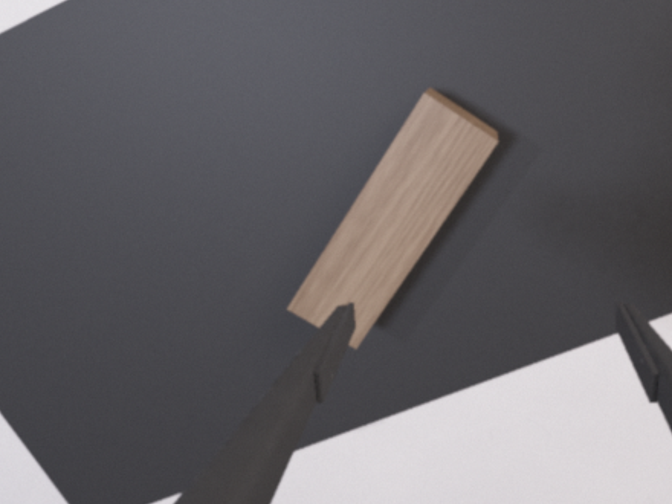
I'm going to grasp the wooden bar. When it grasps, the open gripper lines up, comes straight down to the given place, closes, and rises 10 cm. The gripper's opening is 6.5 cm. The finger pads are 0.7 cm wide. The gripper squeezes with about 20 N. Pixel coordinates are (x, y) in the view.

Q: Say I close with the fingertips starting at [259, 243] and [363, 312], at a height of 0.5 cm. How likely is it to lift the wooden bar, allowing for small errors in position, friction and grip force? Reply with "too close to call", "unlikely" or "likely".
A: unlikely
